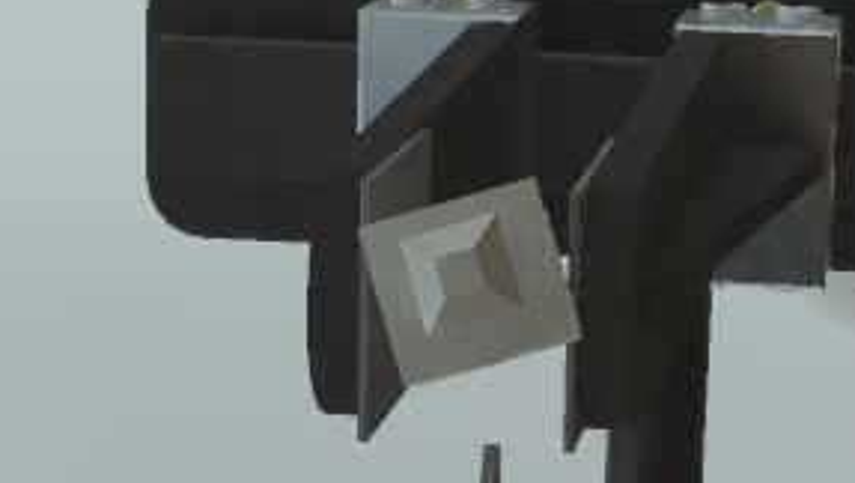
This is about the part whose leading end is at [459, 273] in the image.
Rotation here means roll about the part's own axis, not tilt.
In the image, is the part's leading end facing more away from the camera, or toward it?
toward
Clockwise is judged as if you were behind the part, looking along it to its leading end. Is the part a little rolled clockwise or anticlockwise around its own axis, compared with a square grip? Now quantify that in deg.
19 degrees clockwise
